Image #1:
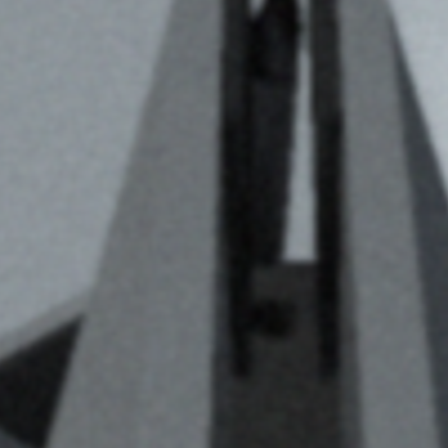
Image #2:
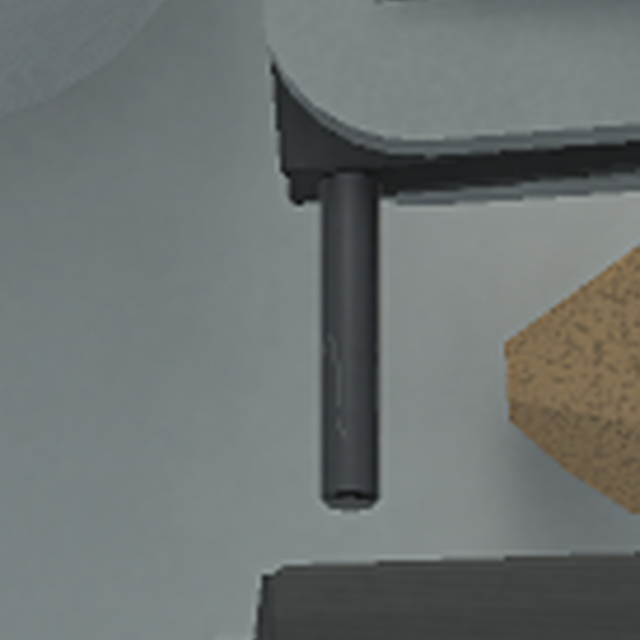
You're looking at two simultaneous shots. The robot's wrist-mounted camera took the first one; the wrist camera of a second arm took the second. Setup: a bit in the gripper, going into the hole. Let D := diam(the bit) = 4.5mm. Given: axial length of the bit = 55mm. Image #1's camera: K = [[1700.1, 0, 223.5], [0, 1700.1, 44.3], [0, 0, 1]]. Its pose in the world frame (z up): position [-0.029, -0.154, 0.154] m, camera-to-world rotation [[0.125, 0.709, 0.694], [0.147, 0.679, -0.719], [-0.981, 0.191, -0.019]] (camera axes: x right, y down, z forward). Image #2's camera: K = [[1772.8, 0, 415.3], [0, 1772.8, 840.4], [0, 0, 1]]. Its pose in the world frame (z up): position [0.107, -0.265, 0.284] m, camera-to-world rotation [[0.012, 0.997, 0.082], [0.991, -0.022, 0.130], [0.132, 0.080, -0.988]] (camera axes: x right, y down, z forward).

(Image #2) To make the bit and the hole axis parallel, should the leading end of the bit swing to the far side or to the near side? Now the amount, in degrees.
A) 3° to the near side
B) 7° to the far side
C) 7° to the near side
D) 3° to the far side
D
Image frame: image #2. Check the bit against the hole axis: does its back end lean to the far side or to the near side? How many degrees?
3° to the far side
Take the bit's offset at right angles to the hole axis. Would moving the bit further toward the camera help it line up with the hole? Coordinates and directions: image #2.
No
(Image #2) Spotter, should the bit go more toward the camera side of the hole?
No
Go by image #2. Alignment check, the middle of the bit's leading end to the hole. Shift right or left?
right
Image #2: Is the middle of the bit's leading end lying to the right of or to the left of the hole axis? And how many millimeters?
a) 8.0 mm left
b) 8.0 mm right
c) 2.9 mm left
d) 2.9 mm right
c
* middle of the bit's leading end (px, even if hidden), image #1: (261, 251)
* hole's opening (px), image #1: (273, 317)
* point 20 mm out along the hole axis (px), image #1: (270, 170)
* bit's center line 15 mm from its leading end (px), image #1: (268, 141)
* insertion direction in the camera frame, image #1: [0.03, 0.73, 0.68]
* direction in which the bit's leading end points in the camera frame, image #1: [-0.02, 0.71, 0.70]
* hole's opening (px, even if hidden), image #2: (391, 587)
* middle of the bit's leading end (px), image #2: (350, 504)
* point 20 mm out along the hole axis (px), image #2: (383, 320)
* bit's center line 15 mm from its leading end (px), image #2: (350, 306)
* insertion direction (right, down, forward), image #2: [0.03, 1.00, -0.01]
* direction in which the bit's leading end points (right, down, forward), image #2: [0.00, 1.00, -0.07]
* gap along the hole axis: 6.1 mm
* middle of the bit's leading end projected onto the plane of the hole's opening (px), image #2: (352, 587)
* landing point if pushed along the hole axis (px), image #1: (263, 293)
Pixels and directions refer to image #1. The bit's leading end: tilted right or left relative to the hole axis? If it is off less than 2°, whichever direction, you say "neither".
left
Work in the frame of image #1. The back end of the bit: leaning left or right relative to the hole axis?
right
